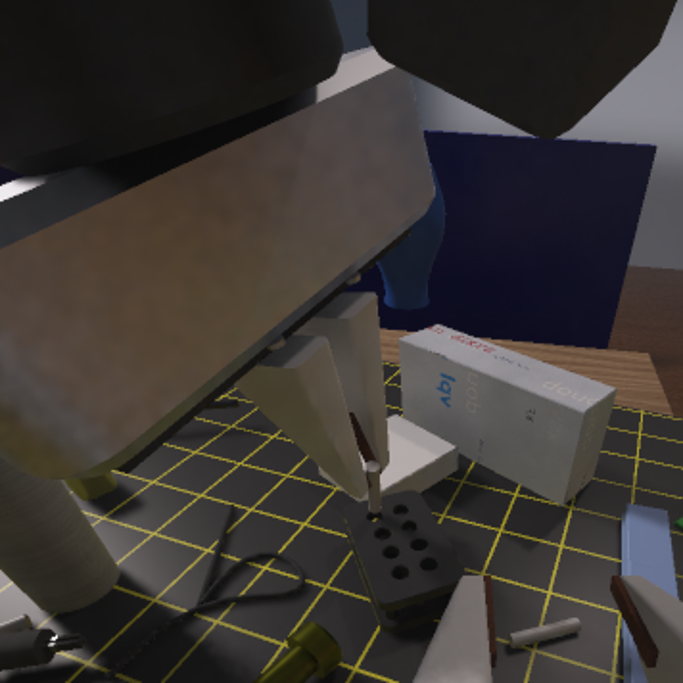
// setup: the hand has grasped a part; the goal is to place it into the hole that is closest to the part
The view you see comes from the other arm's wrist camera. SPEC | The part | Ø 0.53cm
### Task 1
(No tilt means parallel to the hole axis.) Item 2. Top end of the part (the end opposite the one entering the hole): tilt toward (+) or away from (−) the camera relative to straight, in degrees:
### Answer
16°
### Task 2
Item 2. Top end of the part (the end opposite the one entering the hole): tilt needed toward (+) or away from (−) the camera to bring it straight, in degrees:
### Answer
-16°
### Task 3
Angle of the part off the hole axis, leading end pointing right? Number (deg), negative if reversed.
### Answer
-2
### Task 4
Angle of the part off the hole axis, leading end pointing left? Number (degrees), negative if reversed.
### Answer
+2
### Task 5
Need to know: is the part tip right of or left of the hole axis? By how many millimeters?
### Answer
0 mm
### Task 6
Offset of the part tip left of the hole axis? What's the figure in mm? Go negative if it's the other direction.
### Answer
0
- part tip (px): [375, 508]
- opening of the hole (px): [375, 516]
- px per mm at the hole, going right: 2.4
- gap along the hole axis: 3 mm
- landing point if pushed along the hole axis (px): [375, 513]
